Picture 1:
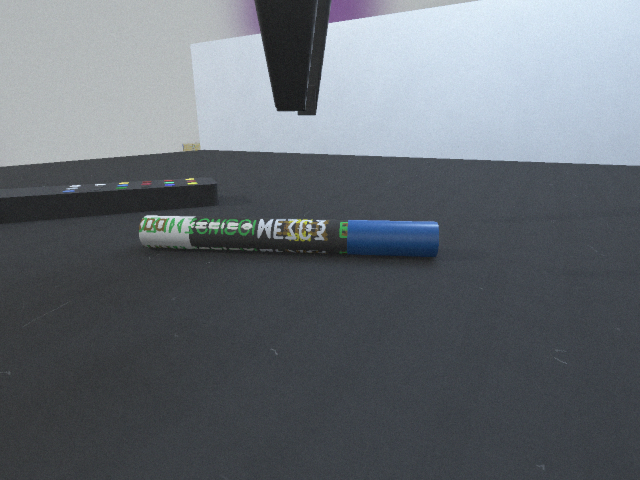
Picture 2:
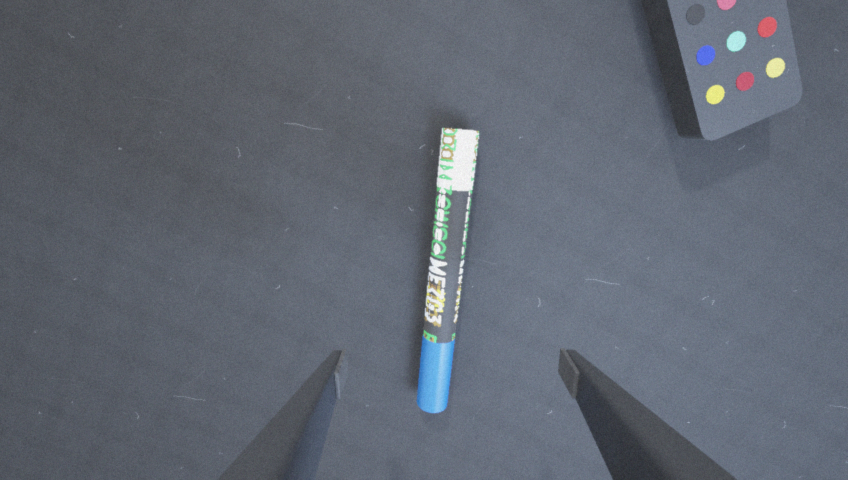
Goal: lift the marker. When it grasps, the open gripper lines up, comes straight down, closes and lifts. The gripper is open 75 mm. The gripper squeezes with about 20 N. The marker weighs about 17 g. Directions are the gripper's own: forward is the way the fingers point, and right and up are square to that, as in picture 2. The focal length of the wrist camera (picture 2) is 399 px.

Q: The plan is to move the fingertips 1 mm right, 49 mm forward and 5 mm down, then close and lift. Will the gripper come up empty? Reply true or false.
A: true
